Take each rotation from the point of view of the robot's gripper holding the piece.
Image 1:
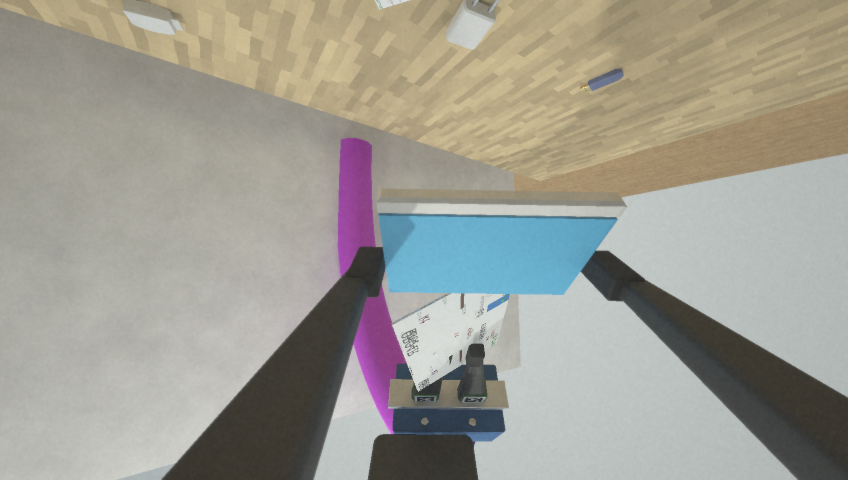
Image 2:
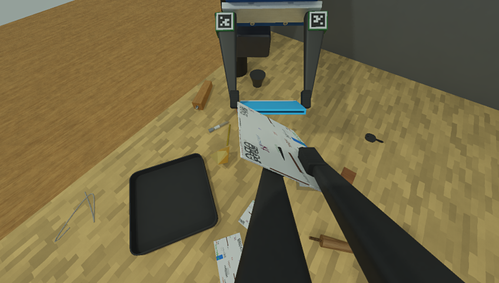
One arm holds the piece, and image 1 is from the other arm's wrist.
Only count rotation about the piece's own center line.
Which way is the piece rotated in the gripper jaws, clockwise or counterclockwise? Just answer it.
Clockwise

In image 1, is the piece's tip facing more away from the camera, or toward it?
Toward
